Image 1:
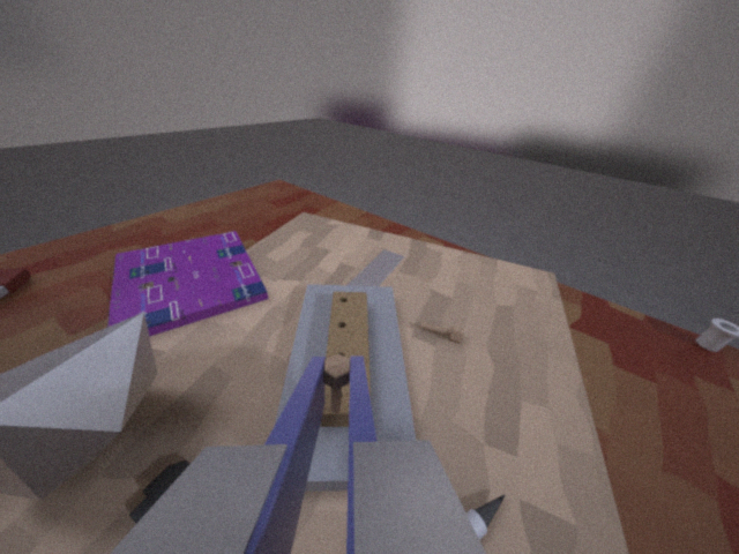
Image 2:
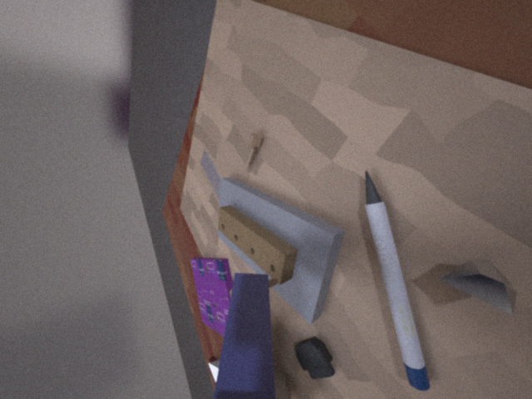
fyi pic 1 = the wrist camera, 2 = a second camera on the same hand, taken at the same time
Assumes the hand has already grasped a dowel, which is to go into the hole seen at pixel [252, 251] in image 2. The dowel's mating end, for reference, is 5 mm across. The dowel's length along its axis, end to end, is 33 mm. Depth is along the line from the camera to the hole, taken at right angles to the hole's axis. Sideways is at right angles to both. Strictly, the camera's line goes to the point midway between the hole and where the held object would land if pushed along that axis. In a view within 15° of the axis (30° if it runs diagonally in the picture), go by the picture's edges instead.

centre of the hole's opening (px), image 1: (340, 355)
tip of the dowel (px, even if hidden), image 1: (335, 409)
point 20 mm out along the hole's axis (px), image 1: (340, 333)
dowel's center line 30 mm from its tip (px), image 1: (337, 369)
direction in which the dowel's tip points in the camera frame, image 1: [-0.09, 0.84, 0.53]
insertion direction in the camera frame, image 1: [-0.07, 0.80, 0.59]
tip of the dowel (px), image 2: (275, 281)
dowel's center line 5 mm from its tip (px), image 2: (270, 283)
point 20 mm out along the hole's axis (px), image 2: (232, 258)
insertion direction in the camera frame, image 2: [0.75, -0.12, 0.65]
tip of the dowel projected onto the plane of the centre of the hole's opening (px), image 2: (282, 277)
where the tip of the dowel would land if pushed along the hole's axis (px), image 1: (335, 416)
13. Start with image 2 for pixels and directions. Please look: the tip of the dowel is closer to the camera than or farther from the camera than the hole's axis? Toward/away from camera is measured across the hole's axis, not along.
closer
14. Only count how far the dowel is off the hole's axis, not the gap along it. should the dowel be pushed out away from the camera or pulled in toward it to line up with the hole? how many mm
pushed out away from the camera, 25.6 mm
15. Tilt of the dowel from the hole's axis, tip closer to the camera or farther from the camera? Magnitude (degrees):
Can't tell exactly from this view: somewhere between 20° closer and 14° farther. A closer look or another angle would help.
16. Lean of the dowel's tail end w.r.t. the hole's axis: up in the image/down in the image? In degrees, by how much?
Hard to tell from this view: somewhere between 32° up and 0°. I'd look again from closer, or from another side.
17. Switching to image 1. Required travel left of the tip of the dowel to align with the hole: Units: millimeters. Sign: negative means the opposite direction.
-2.4
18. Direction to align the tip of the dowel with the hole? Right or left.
right
